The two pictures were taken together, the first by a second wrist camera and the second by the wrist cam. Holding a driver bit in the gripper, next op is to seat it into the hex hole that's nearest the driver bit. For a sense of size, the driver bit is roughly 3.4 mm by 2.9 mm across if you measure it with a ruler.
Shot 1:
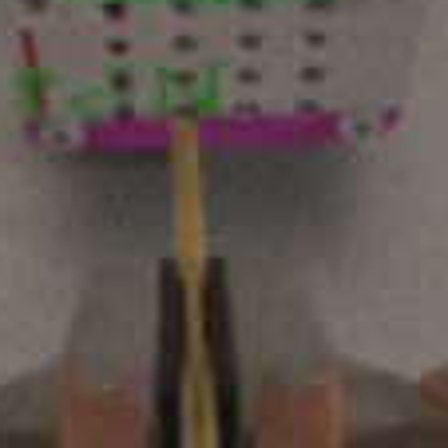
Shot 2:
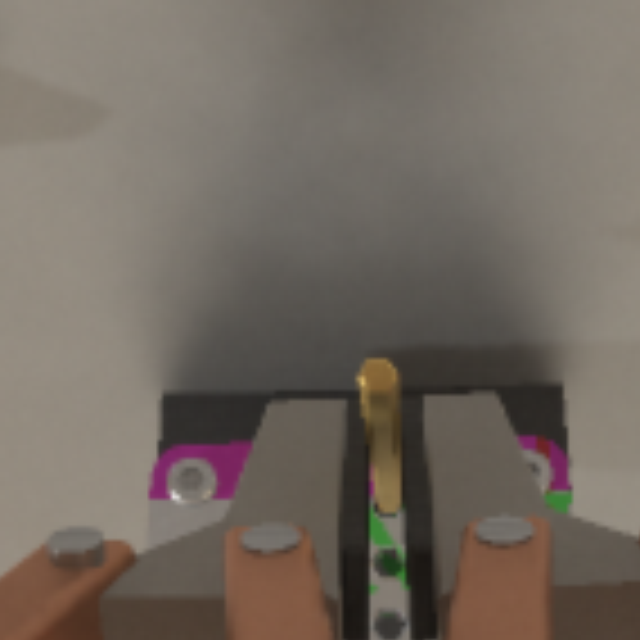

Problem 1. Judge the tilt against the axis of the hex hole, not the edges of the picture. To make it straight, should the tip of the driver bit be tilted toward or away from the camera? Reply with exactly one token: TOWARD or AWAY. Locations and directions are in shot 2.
TOWARD

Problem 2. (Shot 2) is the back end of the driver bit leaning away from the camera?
no

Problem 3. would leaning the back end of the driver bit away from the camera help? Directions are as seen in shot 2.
yes
